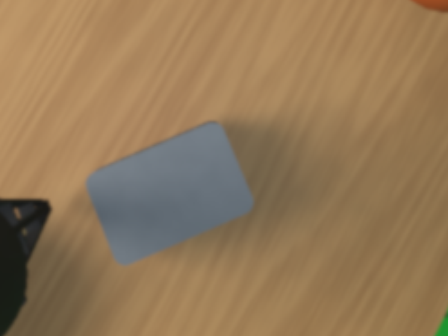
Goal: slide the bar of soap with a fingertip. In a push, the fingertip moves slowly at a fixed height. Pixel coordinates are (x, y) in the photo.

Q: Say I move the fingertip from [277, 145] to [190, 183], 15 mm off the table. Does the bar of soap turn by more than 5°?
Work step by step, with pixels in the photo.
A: In the photo, it goes mostly left.
The center of mass is at [170, 189].
The push's line passes through the center of mass.
Pushing left, through the center of mass, slides it with almost no turn.
Answer: No
